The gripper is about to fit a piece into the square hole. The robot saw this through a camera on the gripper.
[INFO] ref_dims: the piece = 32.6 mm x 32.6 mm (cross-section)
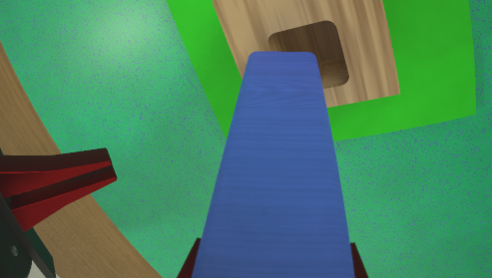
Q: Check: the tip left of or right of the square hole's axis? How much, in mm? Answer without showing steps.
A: 8.2 mm left
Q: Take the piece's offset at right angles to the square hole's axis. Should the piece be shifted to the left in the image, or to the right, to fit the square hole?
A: It should be shifted to the right.
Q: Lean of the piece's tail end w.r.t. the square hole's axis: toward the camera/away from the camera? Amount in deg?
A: 3.0° toward
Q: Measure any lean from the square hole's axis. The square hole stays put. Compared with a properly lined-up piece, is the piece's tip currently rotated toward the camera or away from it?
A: The tip is rotated 3.0° away from the camera.
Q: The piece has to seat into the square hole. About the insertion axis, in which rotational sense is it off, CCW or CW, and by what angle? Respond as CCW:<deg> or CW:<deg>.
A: CW:18.5
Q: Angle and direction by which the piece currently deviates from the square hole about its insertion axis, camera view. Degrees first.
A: 18.5° clockwise
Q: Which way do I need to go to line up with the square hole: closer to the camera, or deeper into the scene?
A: Closer to the camera.
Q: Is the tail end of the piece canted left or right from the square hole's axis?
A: right
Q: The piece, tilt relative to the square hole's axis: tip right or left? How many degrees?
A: 10.2° left
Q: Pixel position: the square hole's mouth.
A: (308, 59)
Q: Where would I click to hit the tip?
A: (282, 82)
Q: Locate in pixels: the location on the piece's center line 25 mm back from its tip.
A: (281, 110)
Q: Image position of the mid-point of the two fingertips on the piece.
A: (275, 255)
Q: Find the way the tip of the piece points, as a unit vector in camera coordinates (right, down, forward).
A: [0.08, -0.43, 0.90]
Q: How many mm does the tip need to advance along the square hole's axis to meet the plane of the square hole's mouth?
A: 3.2 mm
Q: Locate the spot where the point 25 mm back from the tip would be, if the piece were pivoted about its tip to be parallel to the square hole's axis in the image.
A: (270, 109)
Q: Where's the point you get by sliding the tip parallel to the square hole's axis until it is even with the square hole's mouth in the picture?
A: (283, 79)
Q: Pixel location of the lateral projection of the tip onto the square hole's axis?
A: (308, 62)
